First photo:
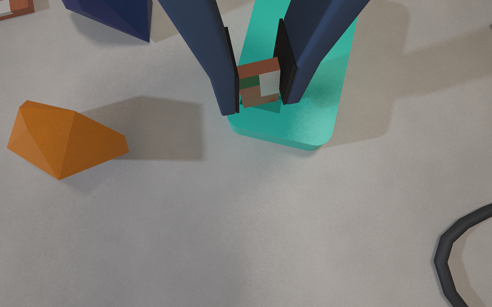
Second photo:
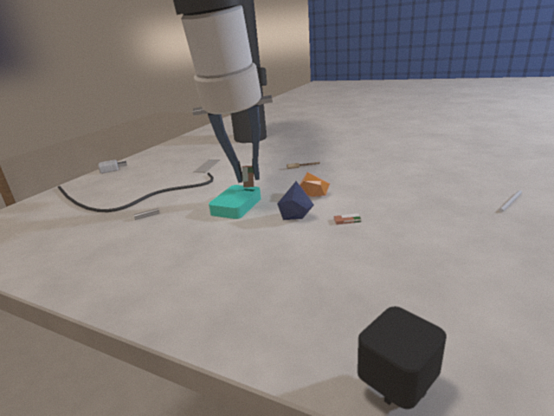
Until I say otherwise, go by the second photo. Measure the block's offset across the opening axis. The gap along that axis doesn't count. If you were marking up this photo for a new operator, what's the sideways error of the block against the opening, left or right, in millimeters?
Right, 0.9 mm
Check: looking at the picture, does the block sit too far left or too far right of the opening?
Too far right
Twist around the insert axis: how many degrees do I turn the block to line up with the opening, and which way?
26°, clockwise
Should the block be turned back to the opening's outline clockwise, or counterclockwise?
clockwise
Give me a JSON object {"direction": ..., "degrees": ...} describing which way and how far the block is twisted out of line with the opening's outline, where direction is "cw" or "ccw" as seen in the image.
{"direction": "ccw", "degrees": 26}
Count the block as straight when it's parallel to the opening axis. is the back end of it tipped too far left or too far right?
right
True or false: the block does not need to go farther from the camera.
True
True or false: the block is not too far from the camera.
False
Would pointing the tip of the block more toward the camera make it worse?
No
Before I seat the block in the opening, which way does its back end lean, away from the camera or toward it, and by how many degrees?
Toward the camera, by 2 degrees.
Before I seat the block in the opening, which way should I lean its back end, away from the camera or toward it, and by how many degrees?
Away from the camera, by 2 degrees.
